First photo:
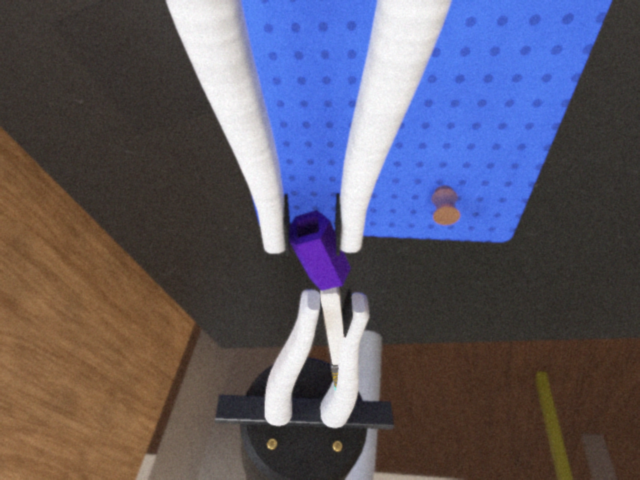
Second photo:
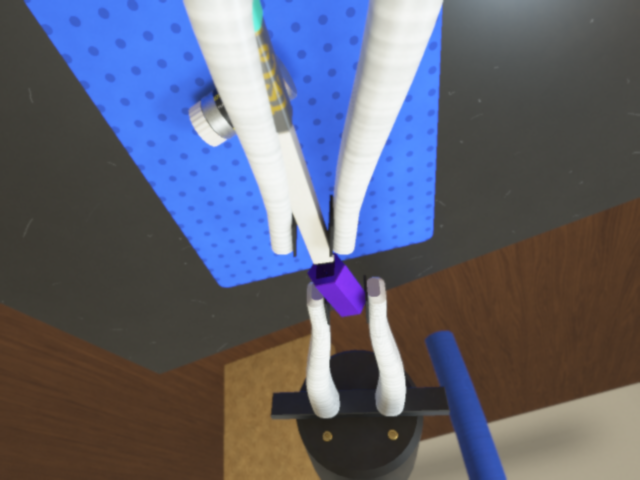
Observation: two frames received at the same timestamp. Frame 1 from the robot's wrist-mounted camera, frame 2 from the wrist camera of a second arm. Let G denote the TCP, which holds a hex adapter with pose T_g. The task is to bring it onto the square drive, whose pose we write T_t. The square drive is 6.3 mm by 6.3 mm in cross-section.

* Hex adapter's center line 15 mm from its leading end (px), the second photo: (342, 290)
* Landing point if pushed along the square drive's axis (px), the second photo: (320, 255)
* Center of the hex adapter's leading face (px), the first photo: (330, 274)
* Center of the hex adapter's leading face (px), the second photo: (325, 268)
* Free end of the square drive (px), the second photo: (323, 255)
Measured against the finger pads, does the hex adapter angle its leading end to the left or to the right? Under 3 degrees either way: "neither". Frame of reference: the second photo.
Left
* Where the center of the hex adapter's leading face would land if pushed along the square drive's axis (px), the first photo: (332, 287)
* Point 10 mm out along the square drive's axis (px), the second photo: (330, 272)
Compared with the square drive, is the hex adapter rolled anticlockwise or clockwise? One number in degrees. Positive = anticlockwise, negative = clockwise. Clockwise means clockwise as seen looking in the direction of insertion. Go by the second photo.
3
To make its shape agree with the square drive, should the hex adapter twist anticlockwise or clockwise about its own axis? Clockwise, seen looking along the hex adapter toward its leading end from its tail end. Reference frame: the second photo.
Clockwise
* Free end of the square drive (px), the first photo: (329, 288)
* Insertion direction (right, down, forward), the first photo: [0.12, 0.68, 0.72]
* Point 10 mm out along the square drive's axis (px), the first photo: (326, 269)
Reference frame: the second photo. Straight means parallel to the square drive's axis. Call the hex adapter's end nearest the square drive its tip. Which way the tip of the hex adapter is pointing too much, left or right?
It points too much to the left.
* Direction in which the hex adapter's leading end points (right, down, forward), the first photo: [0.32, 0.65, 0.69]
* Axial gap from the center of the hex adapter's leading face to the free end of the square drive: 7.6 mm
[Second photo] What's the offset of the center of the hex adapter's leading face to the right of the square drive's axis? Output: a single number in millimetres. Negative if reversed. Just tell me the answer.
-1.0
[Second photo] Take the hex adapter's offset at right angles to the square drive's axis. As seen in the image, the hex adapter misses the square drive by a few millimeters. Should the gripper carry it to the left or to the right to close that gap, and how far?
To the right, 1.0 mm
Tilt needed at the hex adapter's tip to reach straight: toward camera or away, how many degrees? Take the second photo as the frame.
Toward, 3°
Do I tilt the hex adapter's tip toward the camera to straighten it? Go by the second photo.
Yes.
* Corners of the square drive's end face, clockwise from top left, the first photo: (321, 282), (336, 281), (337, 294), (321, 295)
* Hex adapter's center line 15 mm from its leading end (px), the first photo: (316, 244)
